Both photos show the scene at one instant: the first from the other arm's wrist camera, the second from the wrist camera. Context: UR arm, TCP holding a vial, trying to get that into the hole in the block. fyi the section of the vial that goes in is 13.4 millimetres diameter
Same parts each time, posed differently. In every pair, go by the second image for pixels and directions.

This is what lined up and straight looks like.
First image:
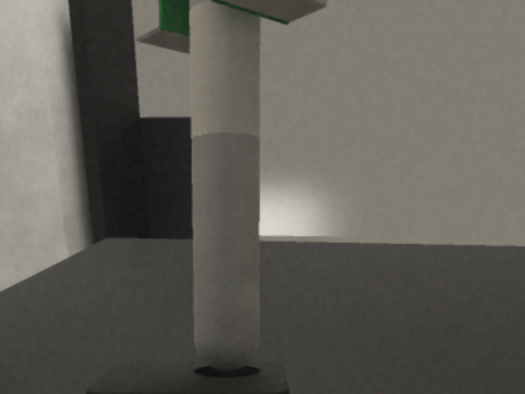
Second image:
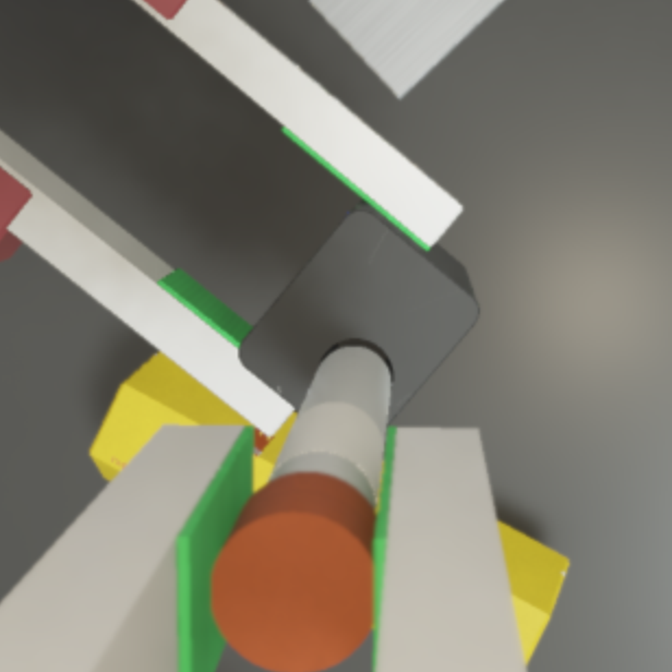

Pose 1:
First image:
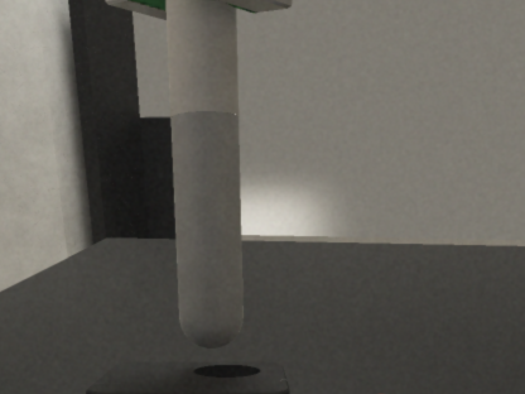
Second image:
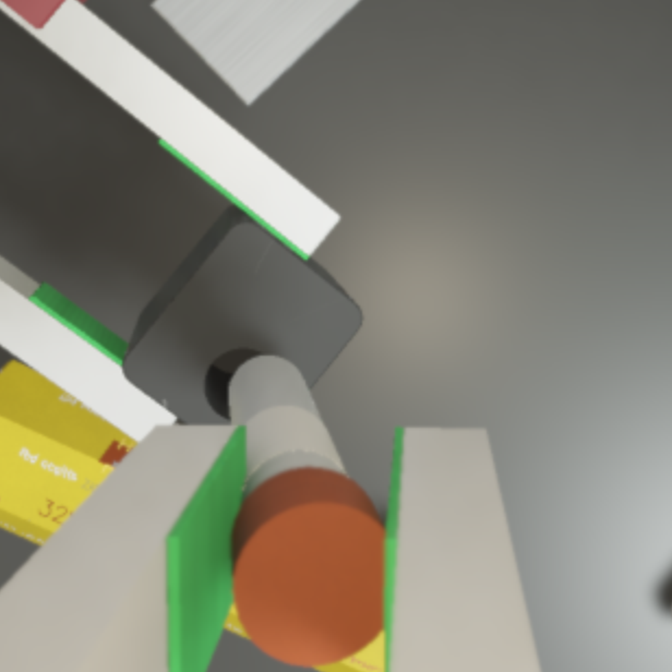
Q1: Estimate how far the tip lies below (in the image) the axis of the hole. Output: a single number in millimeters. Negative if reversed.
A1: -0.8
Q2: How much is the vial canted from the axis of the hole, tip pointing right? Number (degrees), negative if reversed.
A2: 0
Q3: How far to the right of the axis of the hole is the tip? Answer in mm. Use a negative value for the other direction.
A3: 4.0
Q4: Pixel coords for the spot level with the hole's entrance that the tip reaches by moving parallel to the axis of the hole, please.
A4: (264, 380)
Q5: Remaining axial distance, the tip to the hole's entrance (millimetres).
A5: 4.5 mm

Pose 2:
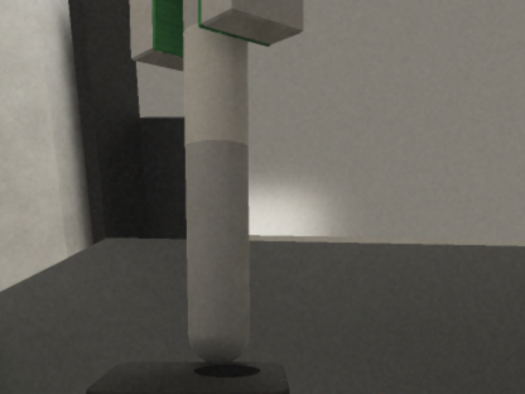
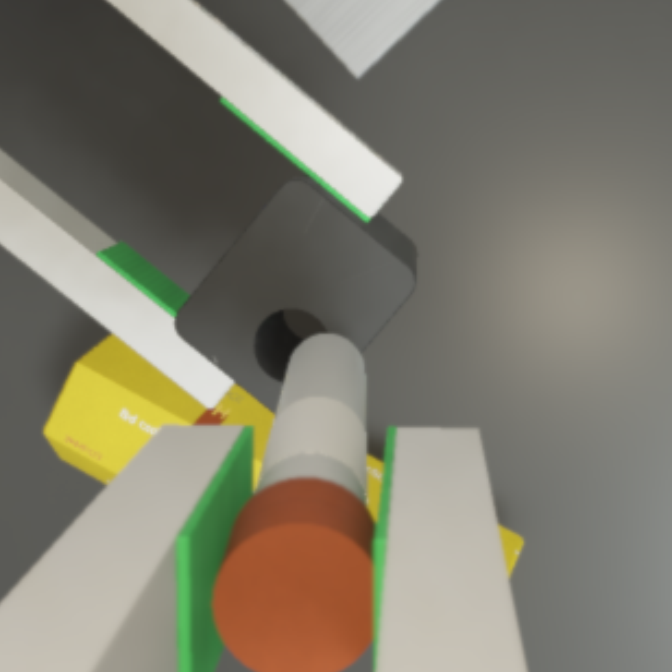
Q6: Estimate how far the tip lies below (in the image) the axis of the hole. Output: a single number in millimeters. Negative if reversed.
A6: 2.9
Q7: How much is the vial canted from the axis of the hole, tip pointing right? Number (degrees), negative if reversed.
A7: -3
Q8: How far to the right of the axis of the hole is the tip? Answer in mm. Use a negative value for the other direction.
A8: 6.5
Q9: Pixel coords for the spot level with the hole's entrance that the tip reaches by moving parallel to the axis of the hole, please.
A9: (327, 362)
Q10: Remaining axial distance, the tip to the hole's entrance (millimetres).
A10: 0.2 mm

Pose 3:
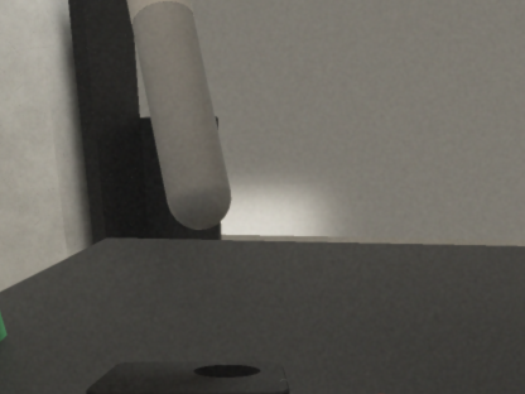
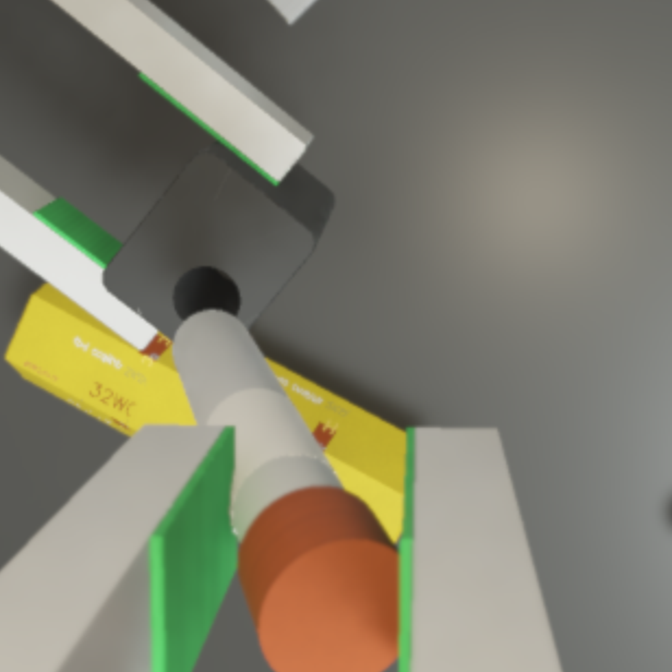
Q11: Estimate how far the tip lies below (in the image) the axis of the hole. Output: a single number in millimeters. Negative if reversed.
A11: -0.8
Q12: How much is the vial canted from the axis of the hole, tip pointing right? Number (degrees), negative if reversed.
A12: -19
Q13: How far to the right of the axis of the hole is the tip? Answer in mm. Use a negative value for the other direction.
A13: 5.9
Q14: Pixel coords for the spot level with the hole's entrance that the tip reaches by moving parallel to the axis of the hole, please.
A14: (235, 295)
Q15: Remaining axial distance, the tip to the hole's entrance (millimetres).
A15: 29.3 mm

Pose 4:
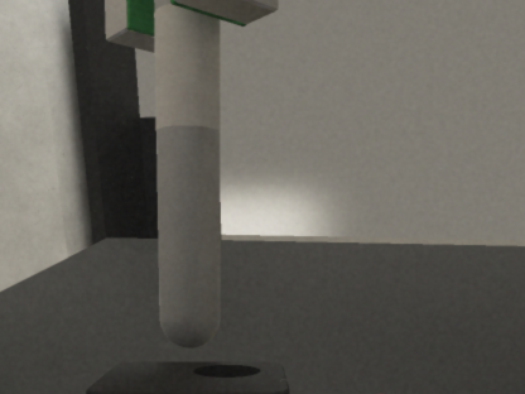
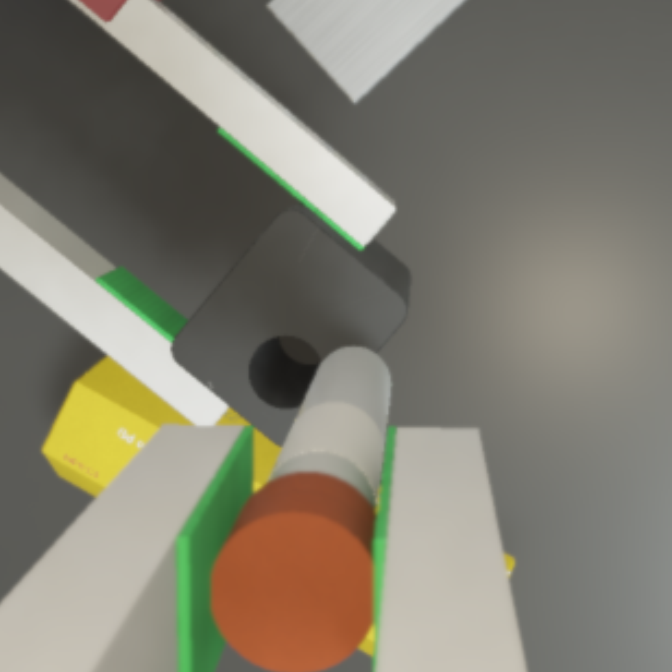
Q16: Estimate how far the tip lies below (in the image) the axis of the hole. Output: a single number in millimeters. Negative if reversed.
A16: -0.1
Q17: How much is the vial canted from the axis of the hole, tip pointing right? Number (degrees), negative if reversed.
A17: 0
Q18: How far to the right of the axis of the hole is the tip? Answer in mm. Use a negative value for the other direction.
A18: 13.1
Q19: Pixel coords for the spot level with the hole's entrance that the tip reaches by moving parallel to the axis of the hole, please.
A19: (356, 372)
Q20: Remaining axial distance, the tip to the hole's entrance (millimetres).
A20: 3.4 mm

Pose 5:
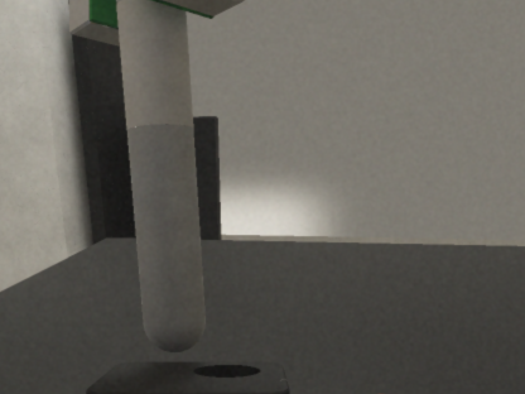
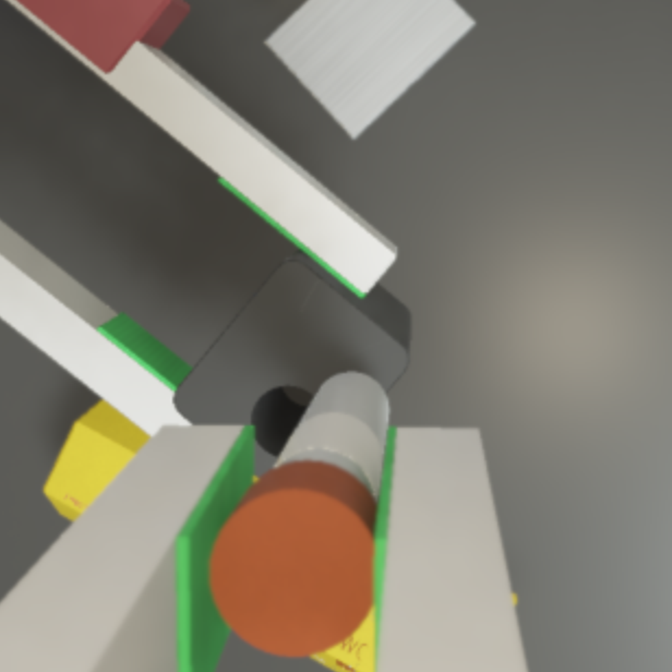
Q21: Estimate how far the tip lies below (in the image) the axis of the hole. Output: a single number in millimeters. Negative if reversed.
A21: -4.2
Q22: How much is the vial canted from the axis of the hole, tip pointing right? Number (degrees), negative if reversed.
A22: 0
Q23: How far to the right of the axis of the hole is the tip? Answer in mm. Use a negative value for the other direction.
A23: 12.3
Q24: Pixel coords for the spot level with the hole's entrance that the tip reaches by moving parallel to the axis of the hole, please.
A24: (354, 399)
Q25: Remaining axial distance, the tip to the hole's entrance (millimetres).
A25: 3.0 mm
